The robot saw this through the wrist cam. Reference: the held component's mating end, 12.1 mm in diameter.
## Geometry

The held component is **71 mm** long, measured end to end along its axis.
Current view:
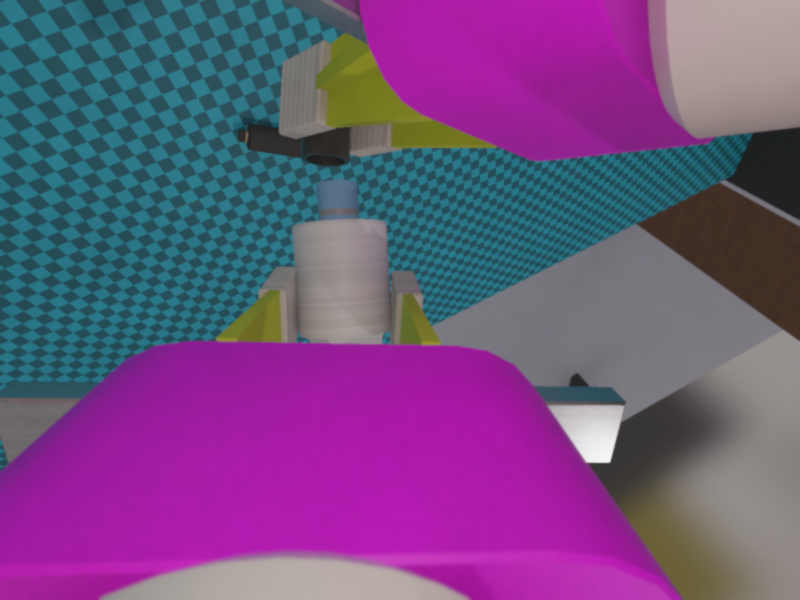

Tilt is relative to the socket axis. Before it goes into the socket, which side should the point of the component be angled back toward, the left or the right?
It should be angled back toward the right.

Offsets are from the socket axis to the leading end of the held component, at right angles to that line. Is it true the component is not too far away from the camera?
Yes

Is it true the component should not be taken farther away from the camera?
No

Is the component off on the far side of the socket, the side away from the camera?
No

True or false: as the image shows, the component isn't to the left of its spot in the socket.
True
